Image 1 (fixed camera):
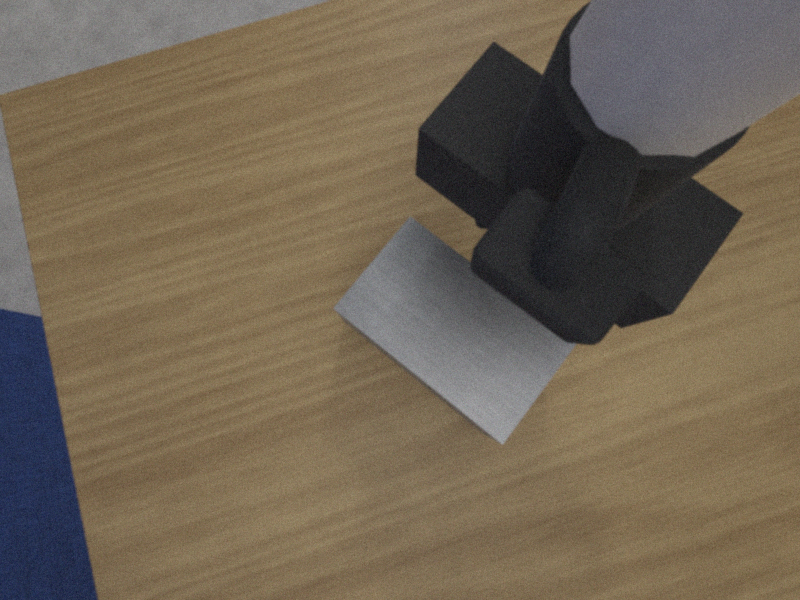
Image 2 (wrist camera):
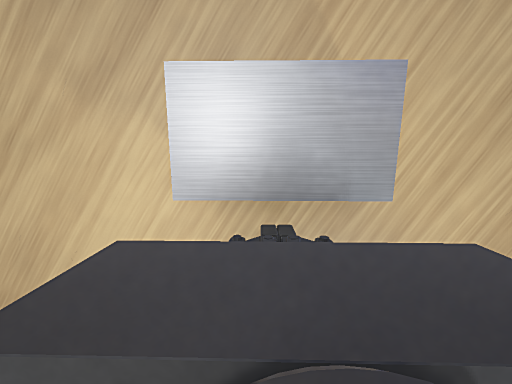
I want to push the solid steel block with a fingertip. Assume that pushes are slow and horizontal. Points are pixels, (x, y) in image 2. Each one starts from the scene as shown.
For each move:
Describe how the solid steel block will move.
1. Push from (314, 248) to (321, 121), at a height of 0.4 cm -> It slides, and turns counterclockwise by about 20° (seen from above).
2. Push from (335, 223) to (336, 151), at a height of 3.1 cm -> It slides, and turns counterclockwise by about 20° (seen from above).
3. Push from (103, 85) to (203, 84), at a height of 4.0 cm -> It slides, and turns clockwise by about 10° (seen from above).
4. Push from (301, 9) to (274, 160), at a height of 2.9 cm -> It slides along with almost no turn.
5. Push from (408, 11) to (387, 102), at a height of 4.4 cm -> It slides, and turns clockwise by about 15° (seen from above).
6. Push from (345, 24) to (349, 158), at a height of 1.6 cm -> It slides, and turns clockwise by about 40° (seen from above).
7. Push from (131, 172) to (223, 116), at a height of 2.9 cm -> It slides, and turns clockwise by about 10° (seen from above).
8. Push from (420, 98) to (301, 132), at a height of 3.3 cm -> It slides along with almost no turn.
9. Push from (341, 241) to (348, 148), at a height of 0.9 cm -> It slides, and turns counterclockwise by about 25° (seen from above).
